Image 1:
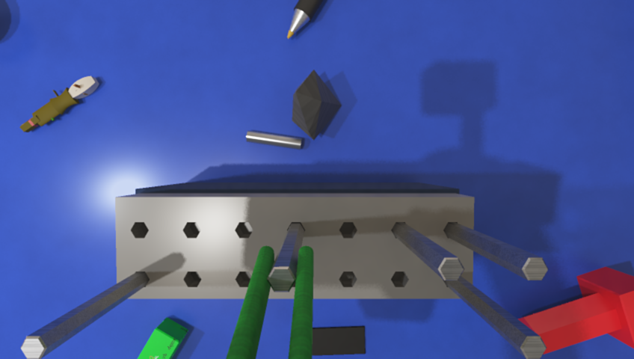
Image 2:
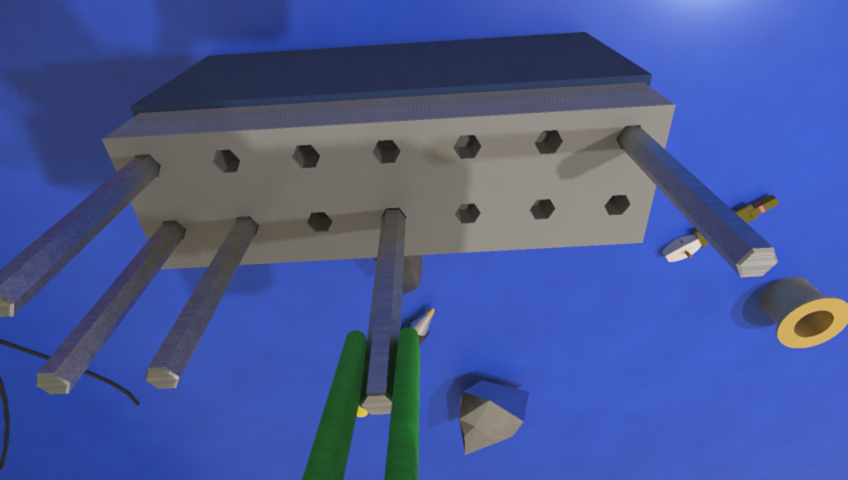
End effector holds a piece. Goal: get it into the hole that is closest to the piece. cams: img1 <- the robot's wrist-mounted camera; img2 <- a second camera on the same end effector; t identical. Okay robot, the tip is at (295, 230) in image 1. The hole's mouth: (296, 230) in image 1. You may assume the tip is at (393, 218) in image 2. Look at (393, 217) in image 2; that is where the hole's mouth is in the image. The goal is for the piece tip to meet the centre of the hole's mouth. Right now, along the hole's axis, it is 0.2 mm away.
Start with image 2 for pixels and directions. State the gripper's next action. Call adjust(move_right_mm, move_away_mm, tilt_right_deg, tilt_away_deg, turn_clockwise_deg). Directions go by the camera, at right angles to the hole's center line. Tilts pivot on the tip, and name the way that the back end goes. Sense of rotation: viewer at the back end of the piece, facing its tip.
adjust(-0.1, 0.0, 0, 0, 0)
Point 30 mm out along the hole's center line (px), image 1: (292, 242)
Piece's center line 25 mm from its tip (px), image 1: (293, 239)
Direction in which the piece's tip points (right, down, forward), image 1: [-0.01, -0.04, 1.00]
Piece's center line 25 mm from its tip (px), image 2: (390, 256)
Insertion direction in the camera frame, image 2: [-0.02, -0.55, 0.83]
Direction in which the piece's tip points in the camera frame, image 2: [-0.01, -0.55, 0.83]
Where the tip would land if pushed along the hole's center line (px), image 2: (393, 217)
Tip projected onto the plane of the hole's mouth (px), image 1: (295, 230)
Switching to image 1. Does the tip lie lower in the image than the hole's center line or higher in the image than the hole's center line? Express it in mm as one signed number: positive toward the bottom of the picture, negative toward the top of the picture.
0
